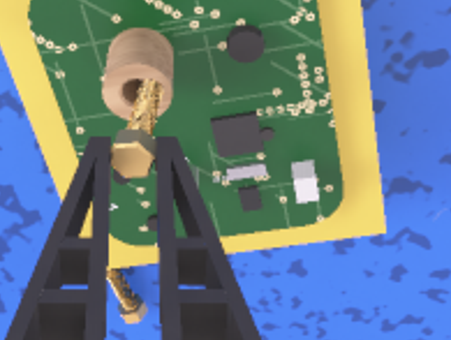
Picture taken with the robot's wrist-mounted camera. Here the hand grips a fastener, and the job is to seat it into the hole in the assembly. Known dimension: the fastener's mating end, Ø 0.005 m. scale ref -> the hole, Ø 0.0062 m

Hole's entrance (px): x=137, y=93
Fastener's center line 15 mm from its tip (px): x=138, y=134
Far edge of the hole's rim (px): x=136, y=105
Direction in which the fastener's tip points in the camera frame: [0.17, -0.57, 0.81]
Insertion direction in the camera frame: [0.06, -0.57, 0.82]
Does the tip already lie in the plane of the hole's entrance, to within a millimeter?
Yes
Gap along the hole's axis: 0 mm
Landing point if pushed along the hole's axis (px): x=151, y=87
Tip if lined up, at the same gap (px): x=137, y=94
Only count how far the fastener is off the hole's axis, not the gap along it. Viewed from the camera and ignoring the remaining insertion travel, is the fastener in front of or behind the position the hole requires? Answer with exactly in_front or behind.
in_front
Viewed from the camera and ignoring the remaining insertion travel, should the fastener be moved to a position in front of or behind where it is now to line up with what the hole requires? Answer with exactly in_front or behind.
behind
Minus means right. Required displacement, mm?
3 mm
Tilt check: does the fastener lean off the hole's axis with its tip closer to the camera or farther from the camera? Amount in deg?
0.6° closer
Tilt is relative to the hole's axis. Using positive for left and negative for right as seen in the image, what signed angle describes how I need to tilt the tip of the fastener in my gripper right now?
6.5°
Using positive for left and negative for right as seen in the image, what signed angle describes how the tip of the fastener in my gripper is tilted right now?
-6.5°
